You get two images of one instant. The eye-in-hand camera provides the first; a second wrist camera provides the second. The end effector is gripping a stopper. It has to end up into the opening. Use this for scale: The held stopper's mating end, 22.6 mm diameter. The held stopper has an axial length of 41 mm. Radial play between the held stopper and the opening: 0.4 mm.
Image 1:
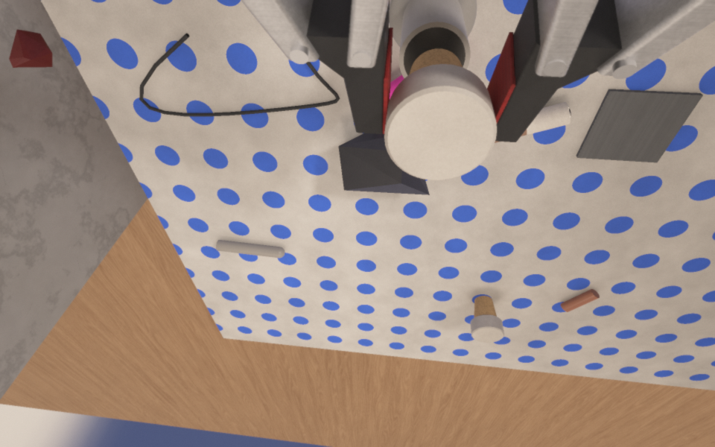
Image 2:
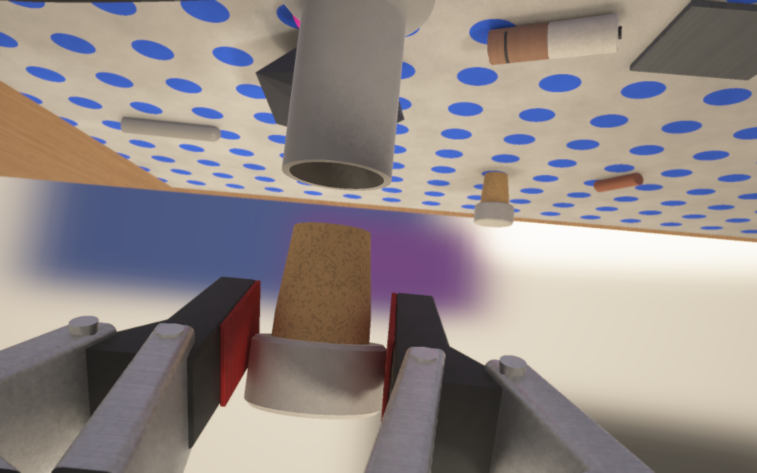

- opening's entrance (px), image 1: [434, 59]
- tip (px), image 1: [435, 74]
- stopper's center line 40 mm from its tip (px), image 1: [439, 137]
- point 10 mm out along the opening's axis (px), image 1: [434, 70]
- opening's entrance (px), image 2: [336, 176]
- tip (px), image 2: [332, 230]
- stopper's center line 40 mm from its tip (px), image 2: [314, 400]
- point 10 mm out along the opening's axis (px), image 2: [332, 216]
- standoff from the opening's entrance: 13 mm
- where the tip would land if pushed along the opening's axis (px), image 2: [338, 176]
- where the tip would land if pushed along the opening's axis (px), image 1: [434, 59]
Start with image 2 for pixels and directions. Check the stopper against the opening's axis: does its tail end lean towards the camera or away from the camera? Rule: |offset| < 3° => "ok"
ok
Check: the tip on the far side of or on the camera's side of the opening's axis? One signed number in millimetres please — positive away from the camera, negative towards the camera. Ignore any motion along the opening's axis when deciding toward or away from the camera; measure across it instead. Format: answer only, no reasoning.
0
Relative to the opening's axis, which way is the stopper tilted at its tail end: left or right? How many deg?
0°
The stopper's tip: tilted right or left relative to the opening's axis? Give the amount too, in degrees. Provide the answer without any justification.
0°
